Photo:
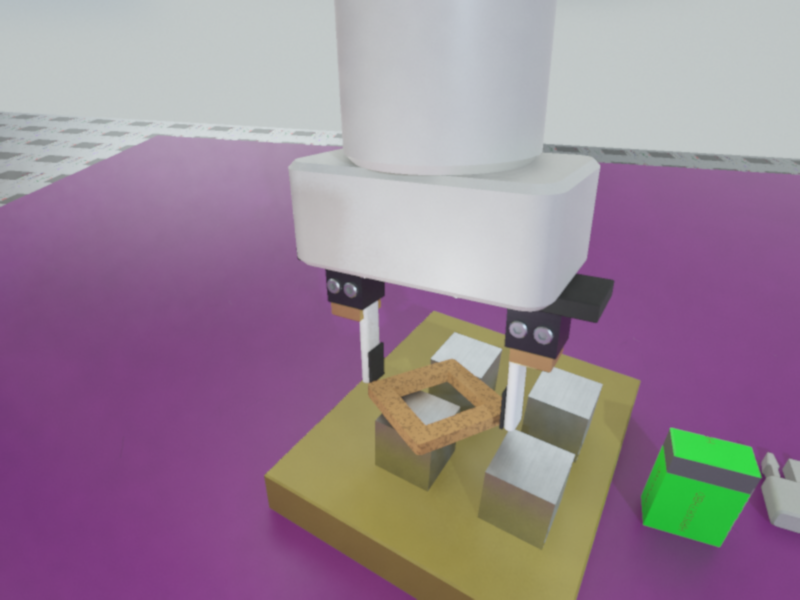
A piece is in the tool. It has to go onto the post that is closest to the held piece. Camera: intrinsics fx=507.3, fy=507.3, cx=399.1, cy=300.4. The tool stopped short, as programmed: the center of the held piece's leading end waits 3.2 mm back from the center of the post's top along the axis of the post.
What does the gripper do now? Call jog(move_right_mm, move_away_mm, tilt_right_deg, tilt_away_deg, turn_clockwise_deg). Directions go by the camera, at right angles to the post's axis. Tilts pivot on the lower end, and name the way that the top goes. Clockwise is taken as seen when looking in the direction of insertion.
jog(-7.3, -1.5, 3, -7, -31)
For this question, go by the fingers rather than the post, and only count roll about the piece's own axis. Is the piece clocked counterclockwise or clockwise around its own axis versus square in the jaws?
Clockwise
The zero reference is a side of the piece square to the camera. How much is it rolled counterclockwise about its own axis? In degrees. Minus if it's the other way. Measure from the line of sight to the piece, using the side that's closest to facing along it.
32
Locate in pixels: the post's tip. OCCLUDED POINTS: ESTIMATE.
(418, 413)
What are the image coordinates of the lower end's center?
(437, 406)
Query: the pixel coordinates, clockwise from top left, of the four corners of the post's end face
(407, 384), (460, 406), (431, 446), (375, 420)
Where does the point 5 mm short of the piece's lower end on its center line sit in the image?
(437, 396)
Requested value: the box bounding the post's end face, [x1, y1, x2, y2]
[375, 384, 460, 446]
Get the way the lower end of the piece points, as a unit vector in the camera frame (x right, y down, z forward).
[0.02, 0.91, 0.42]
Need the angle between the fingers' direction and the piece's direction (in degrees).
0
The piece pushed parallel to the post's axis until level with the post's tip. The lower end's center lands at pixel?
(436, 412)
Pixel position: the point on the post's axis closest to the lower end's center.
(419, 407)
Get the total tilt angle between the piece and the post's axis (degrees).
7
